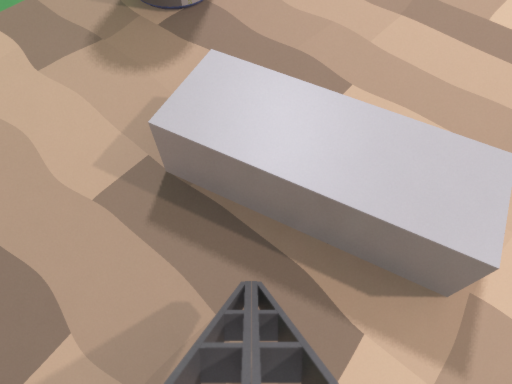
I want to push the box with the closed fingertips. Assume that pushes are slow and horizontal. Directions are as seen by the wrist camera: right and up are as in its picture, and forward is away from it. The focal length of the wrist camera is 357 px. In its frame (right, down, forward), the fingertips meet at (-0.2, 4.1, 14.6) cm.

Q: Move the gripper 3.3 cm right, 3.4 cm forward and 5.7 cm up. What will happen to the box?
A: It slides along with almost no turn.

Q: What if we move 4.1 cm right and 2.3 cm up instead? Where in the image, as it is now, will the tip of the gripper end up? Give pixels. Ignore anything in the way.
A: (351, 234)
